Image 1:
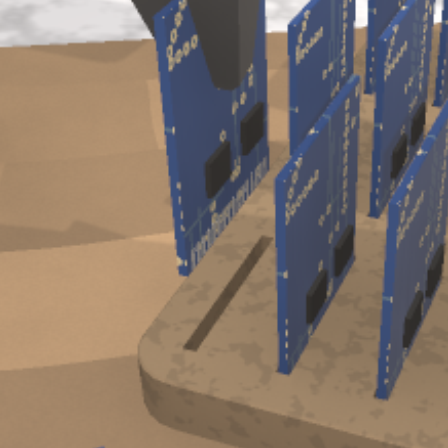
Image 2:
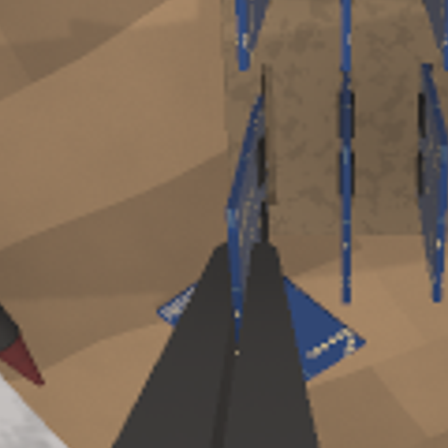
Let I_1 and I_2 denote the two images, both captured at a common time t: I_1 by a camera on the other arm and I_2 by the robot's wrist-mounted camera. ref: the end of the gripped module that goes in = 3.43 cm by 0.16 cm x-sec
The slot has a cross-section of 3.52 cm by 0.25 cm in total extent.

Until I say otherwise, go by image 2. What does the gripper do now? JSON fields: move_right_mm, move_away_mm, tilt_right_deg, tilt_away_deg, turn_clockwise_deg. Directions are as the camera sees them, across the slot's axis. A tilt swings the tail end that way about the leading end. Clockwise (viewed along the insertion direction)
{"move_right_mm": 0.0, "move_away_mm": 0.1, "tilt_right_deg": 0, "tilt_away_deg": 0, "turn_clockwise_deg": 0}
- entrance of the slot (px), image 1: (231, 289)
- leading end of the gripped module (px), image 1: (227, 219)
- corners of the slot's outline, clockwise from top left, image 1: (262, 235), (274, 238), (195, 351), (182, 348)
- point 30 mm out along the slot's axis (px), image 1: (222, 144)
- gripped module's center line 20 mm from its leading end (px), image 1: (221, 115)
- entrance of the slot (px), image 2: (269, 138)
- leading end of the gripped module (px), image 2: (262, 171)
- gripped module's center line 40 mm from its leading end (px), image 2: (239, 288)
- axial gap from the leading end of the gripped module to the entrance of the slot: 15.2 mm
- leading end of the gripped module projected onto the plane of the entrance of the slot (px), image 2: (269, 137)
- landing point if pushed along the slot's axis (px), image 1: (231, 289)
